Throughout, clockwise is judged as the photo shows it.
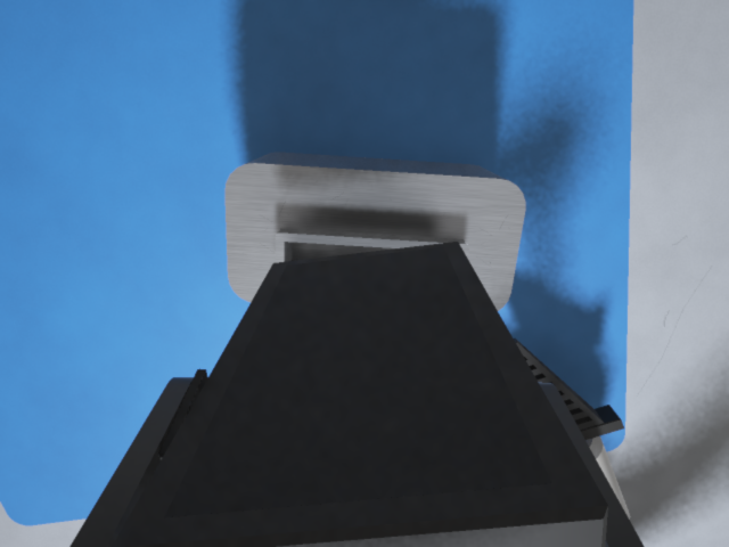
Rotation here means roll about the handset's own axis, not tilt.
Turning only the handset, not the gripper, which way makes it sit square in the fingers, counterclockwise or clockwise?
Clockwise
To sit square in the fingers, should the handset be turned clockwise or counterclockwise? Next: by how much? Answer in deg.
8° clockwise
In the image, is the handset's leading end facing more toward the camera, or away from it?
Away
